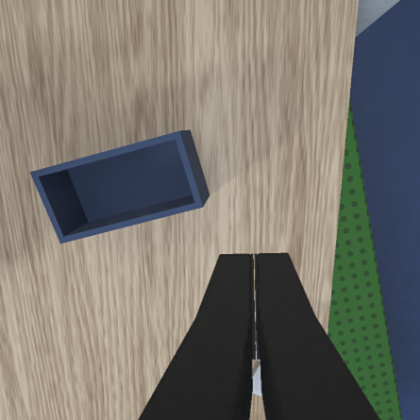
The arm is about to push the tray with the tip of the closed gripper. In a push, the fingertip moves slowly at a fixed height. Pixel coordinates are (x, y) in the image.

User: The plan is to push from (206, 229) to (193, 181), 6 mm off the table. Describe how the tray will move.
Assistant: It slides, and turns counterclockwise by about 20° (seen from above).

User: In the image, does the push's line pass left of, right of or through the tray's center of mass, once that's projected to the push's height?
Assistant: Right of it

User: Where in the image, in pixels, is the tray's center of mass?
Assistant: (129, 183)

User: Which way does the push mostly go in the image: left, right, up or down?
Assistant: up
